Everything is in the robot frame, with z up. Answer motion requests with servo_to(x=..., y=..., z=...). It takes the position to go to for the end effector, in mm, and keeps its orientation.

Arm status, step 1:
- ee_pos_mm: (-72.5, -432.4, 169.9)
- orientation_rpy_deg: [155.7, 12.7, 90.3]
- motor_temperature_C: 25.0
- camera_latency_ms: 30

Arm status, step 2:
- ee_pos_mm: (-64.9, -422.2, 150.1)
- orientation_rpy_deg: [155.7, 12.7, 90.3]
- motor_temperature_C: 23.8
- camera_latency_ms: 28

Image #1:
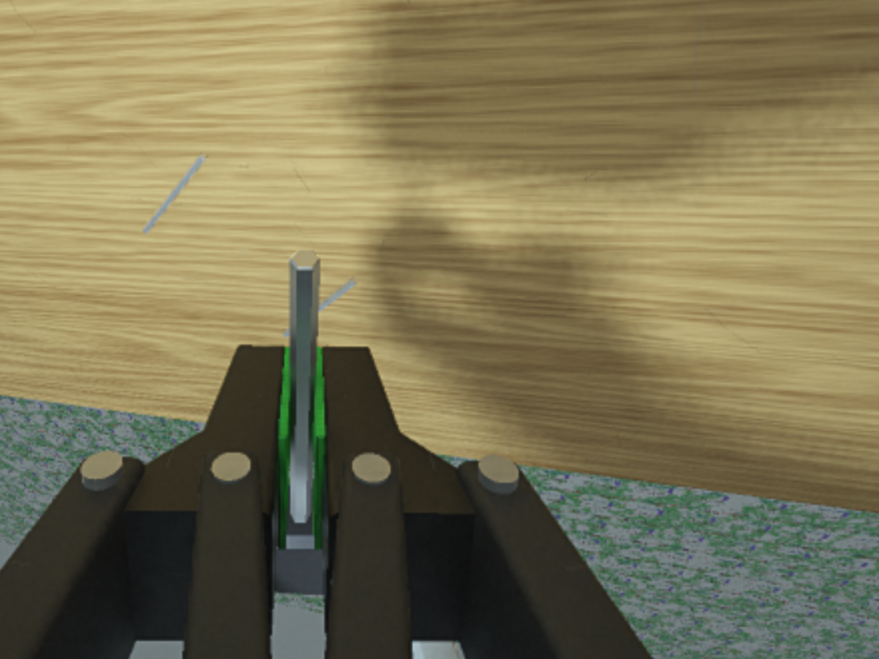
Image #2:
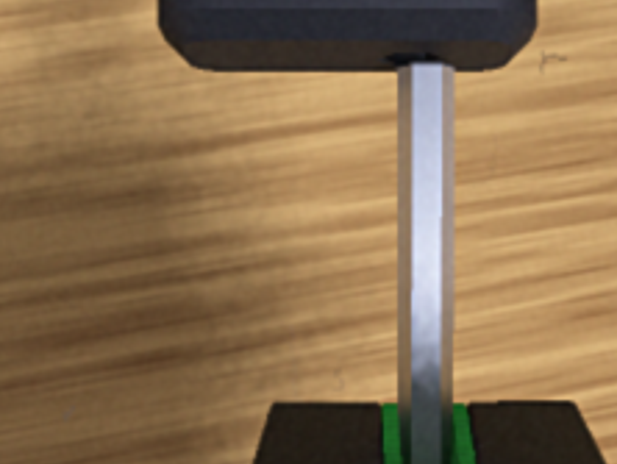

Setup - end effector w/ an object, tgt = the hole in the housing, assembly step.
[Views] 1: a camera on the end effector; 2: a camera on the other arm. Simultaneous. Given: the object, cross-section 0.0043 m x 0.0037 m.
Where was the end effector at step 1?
(-72.5, -432.4, 169.9)
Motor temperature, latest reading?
23.8 C
